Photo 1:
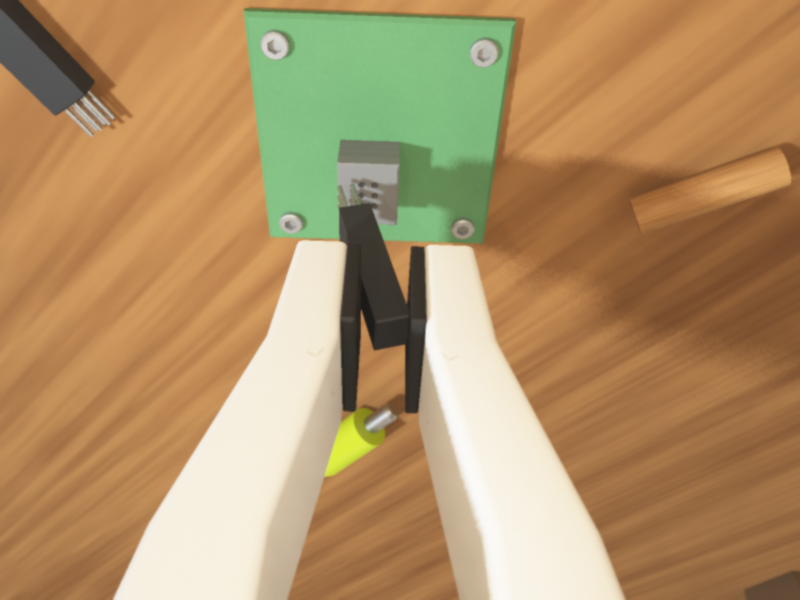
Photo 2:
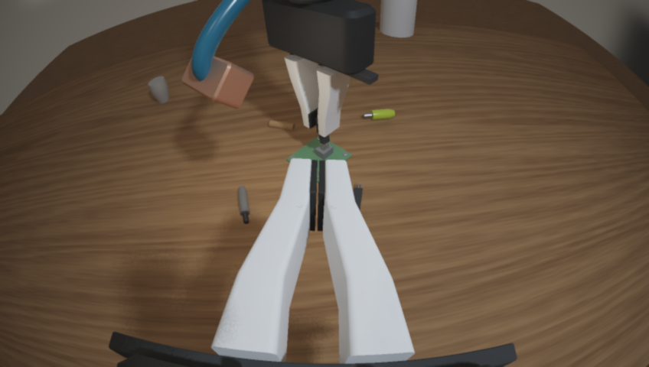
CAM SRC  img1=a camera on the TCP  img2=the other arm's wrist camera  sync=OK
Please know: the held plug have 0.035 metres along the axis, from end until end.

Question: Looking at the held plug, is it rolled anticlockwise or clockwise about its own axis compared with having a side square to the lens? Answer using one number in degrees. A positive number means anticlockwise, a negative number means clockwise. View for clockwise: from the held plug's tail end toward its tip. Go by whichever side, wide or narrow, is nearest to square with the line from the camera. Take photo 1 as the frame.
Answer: -13

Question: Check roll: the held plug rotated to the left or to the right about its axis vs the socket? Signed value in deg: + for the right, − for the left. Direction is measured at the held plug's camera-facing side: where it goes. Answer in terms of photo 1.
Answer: 0

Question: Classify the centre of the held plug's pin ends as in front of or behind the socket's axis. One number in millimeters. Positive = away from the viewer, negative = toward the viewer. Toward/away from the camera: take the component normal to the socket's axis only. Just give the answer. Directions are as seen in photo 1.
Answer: -1.3

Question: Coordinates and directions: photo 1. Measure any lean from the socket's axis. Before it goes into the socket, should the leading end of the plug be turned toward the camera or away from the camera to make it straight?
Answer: away

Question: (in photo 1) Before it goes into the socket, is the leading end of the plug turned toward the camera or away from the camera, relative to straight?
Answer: toward

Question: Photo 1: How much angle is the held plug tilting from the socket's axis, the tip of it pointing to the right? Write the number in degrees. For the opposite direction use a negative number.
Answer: -17

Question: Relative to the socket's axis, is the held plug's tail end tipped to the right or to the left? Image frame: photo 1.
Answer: Right
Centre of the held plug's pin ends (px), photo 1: (345, 195)
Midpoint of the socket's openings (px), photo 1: (368, 196)
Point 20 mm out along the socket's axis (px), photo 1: (363, 258)
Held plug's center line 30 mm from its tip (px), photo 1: (384, 311)
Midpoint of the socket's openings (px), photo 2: (324, 147)
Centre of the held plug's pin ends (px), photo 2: (326, 148)
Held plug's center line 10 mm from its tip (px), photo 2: (324, 139)
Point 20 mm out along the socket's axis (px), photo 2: (323, 133)
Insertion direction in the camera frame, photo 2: [0.04, 0.63, 0.77]
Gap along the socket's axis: 2.6 mm
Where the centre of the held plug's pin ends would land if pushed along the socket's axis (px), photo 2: (326, 150)
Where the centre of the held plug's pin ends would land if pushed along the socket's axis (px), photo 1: (346, 188)

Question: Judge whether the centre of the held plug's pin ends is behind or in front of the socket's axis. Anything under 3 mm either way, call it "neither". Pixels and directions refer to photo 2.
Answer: In front

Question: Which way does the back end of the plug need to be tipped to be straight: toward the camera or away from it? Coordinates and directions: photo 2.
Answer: The back end needs to be tipped toward the camera.

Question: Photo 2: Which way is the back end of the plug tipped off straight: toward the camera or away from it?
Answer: The back end is tipped away from the camera.
